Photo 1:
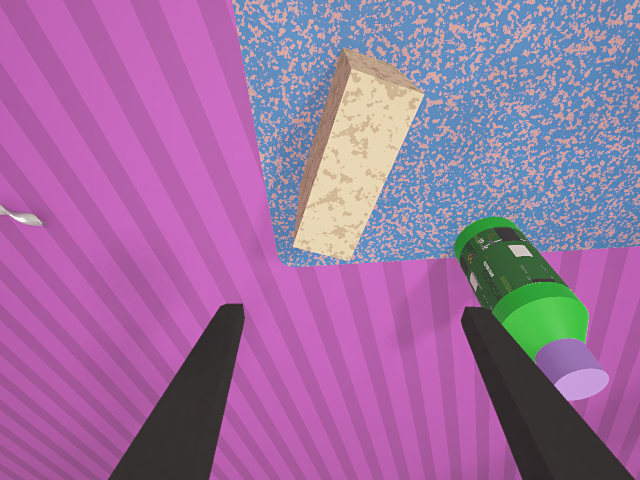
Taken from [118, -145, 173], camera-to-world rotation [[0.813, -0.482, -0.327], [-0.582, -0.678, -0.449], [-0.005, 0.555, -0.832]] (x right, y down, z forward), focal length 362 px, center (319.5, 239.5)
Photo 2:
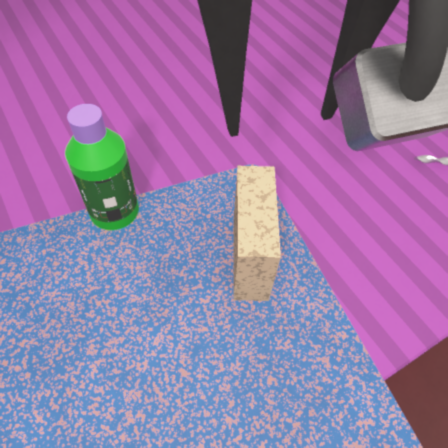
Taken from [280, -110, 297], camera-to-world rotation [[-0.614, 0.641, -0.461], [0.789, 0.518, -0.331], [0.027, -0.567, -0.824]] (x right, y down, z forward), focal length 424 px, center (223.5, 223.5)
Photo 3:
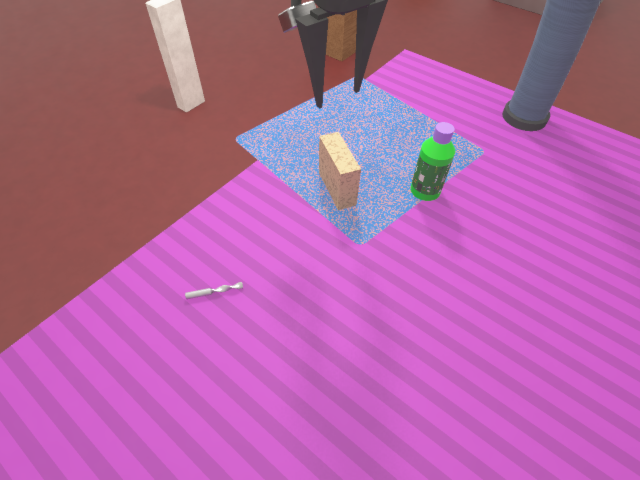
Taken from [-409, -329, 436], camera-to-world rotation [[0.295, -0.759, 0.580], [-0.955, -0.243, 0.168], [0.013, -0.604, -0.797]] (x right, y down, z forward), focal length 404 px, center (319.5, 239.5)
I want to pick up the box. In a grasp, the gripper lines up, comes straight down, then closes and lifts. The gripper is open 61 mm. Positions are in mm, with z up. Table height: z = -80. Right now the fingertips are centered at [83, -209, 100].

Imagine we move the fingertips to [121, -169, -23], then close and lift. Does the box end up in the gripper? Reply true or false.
false

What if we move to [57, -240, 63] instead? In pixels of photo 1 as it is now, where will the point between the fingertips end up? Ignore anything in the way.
[335, 316]

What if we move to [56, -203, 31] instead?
[285, 218]
